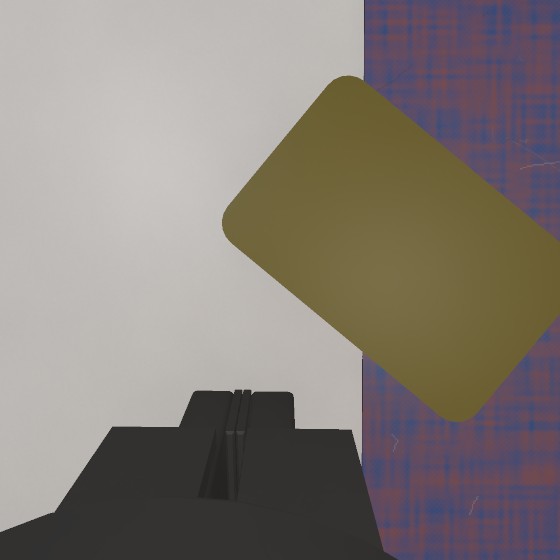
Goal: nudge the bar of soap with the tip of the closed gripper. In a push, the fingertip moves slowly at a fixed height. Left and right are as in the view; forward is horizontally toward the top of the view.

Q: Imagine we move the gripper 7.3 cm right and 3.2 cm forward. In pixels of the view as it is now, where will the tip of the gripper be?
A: (515, 309)

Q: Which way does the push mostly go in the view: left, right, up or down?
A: right

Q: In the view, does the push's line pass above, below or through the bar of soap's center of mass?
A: Below it

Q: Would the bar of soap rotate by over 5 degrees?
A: Yes.
